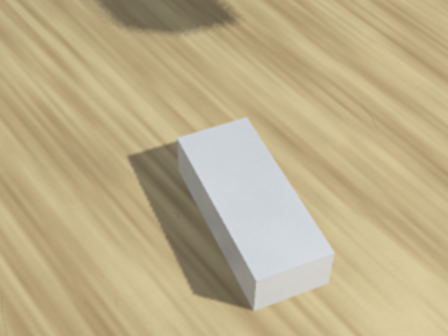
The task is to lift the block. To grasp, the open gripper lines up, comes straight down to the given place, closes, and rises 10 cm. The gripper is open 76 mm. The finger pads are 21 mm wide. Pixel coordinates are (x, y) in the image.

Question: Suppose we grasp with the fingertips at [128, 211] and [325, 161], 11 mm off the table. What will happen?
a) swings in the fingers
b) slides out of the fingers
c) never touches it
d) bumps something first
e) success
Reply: e
